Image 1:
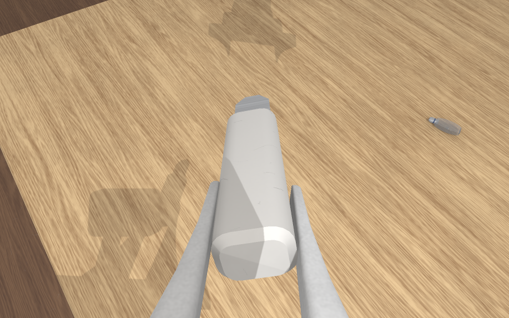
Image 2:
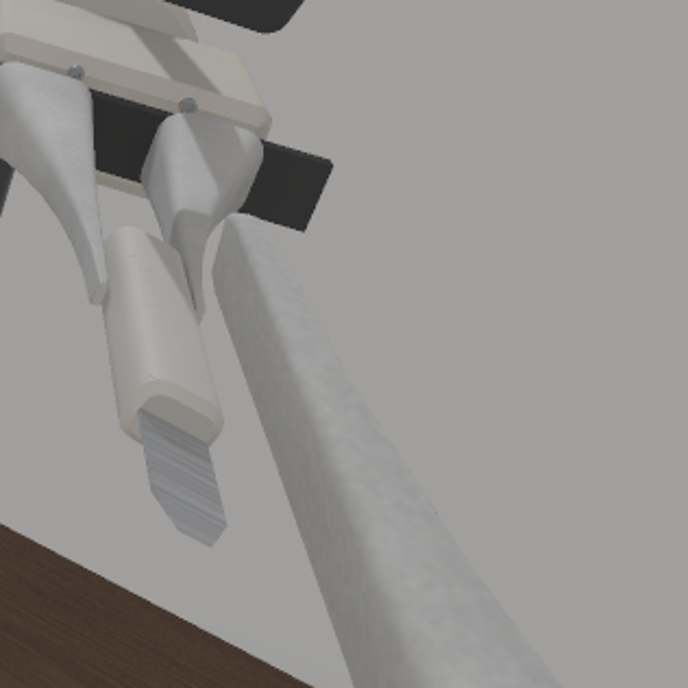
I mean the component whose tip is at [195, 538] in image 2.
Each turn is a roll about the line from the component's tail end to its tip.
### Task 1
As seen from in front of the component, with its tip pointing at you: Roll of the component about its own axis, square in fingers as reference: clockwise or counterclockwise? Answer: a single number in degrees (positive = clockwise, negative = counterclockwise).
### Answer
13
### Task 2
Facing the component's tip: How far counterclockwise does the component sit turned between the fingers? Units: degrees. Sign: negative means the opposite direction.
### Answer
-13
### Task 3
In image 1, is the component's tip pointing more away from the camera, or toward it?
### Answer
Away
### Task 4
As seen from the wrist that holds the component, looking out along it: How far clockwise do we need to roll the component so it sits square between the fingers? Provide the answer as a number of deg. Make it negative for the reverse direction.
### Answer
13
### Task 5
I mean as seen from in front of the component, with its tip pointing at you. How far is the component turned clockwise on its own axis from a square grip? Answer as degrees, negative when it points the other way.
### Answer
13
